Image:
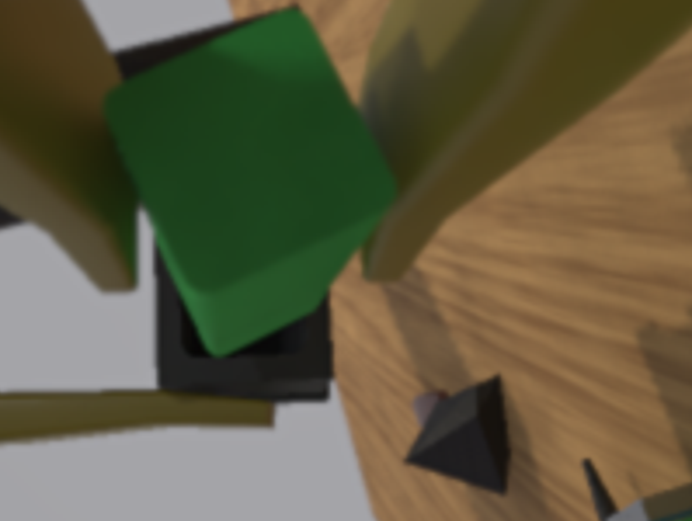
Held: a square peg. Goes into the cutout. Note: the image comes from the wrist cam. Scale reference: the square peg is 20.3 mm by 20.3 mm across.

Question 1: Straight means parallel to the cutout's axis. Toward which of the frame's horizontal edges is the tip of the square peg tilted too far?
Toward the top edge

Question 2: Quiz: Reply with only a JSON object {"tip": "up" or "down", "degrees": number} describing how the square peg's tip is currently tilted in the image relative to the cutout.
{"tip": "up", "degrees": 2.4}

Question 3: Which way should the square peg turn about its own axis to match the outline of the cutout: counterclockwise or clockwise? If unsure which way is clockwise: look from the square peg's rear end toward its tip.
Clockwise

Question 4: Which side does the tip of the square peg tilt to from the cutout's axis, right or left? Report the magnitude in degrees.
Left, 1.4°

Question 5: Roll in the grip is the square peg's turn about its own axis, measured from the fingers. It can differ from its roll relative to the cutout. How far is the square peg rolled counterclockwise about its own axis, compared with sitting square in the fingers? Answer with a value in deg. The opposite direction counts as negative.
24.1
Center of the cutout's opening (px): (242, 293)
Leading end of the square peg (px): (241, 279)
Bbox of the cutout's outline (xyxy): [178, 230, 308, 359]
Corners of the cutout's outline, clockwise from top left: (178, 235), (302, 230), (308, 353), (181, 359)
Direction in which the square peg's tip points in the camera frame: [-0.05, 0.17, 0.98]
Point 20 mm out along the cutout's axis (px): (240, 274)
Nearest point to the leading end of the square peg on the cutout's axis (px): (241, 278)
